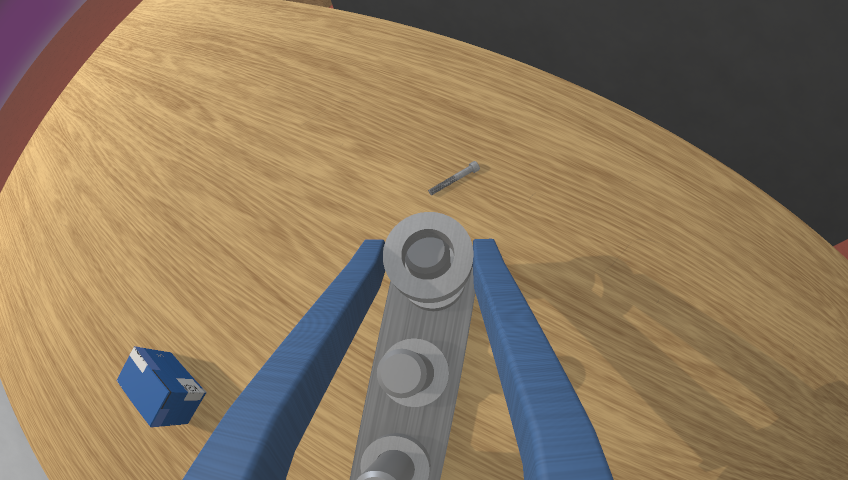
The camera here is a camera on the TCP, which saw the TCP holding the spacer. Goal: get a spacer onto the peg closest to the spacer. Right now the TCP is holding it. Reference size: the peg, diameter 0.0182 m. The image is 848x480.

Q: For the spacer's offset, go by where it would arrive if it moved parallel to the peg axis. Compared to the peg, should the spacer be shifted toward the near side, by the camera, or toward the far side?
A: Toward the far side, 4.9 mm.
